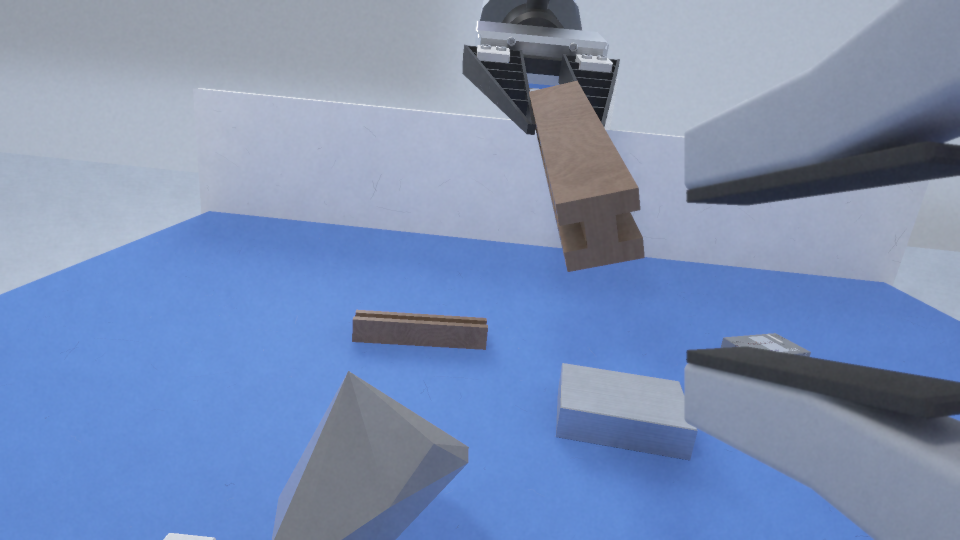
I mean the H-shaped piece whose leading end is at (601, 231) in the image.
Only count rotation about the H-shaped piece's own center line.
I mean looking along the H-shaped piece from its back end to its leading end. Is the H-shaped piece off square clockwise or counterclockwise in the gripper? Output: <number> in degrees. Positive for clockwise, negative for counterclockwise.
18

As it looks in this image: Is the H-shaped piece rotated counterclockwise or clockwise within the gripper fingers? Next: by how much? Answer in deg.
18 degrees counterclockwise

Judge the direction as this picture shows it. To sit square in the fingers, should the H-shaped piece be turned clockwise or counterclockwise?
Clockwise

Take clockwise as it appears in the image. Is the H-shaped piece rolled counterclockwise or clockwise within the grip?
Counterclockwise

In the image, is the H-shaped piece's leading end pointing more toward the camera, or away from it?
Toward
